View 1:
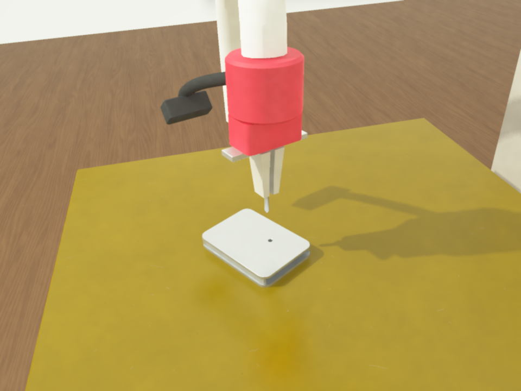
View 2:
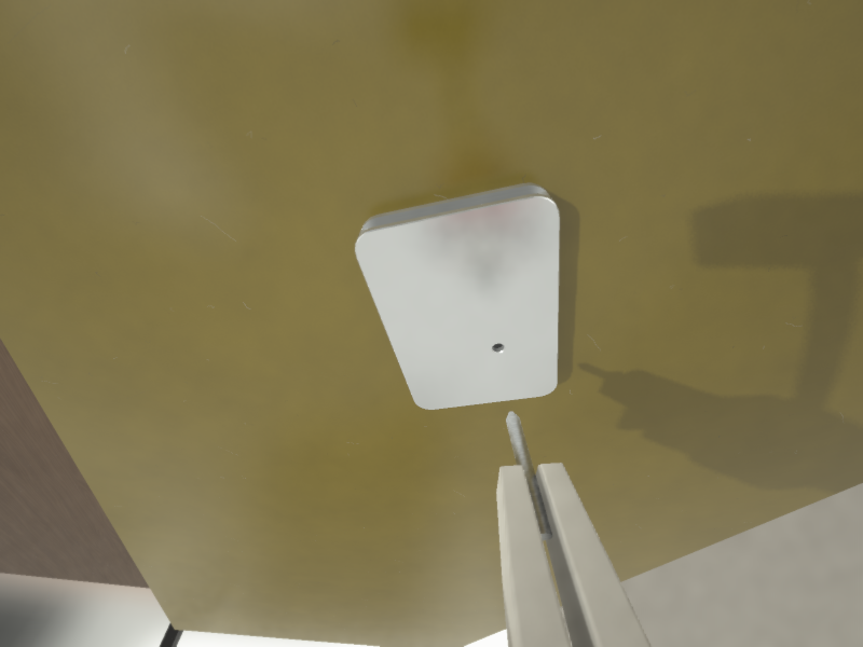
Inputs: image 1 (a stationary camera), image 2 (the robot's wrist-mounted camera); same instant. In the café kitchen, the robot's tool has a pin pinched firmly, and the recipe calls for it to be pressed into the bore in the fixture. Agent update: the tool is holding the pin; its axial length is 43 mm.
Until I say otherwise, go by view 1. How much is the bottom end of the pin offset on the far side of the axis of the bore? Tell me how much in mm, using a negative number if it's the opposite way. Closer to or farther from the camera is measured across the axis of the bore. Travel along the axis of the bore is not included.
1.7
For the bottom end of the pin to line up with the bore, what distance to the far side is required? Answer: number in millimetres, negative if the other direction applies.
-1.7
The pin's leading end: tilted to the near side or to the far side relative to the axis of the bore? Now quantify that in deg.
near side, 2 deg
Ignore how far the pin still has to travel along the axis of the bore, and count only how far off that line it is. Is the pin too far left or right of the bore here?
left
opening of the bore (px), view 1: x=270, y=240
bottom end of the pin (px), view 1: x=267, y=212
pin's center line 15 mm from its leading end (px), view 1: x=266, y=200
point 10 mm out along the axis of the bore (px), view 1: x=269, y=233
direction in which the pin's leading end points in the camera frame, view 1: [0.02, 0.86, 0.51]
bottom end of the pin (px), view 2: x=511, y=412
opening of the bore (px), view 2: x=498, y=348
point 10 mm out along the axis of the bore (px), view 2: x=501, y=363
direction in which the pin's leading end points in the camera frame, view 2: [-0.03, -0.62, 0.79]
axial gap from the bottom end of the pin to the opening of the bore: 38.1 mm
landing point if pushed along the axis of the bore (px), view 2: x=497, y=344
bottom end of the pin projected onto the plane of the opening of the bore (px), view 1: x=268, y=239
